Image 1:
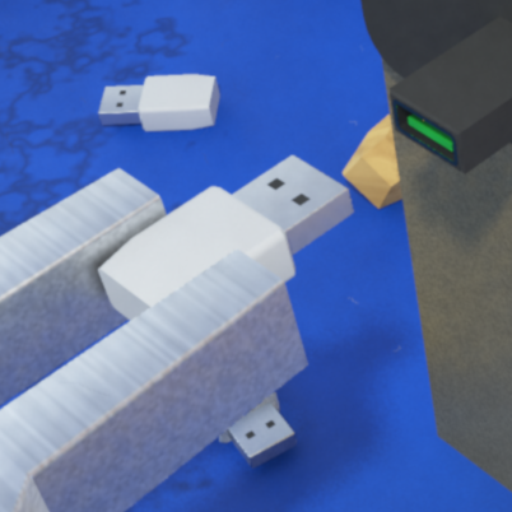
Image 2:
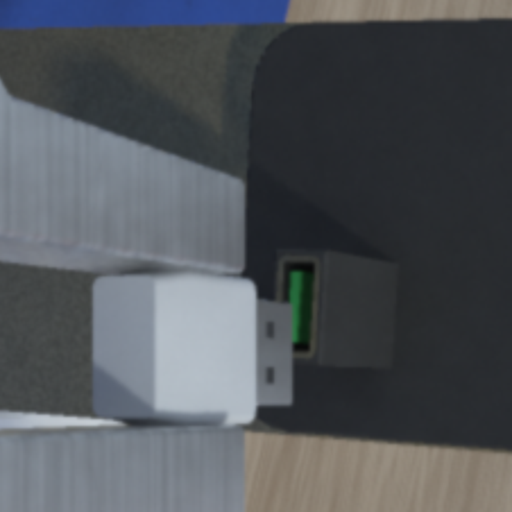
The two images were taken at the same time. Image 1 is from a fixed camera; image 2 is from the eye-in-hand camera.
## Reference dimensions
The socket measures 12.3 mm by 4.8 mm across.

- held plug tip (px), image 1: [323, 183]
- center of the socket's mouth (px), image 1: [425, 132]
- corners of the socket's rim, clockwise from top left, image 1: [396, 102], [452, 137], [455, 162], [399, 127]
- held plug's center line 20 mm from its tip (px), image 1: [208, 260]
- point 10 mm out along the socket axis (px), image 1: [376, 165]
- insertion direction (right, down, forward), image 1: [0.70, -0.56, 0.45]
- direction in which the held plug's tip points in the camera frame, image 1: [0.70, -0.56, 0.45]
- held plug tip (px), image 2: [275, 354]
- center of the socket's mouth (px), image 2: [297, 306]
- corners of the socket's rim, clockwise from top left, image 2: [283, 260], [315, 262], [310, 353], [278, 351]
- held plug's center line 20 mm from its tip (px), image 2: [187, 349]
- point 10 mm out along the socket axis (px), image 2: [261, 302]
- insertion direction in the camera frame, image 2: [0.35, 0.00, 0.94]
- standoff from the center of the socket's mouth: 0.0239 m
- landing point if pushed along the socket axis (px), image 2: [360, 357]
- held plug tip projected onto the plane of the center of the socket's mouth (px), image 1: [448, 98]
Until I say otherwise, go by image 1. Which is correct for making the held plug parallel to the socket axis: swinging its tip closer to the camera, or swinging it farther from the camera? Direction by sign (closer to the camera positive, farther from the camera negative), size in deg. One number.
-0.2
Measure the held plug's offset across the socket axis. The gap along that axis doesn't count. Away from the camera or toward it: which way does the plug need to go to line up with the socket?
away
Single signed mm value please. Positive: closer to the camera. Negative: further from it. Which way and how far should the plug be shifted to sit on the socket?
-11.5
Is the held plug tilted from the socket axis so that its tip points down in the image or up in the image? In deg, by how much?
0.1 deg up
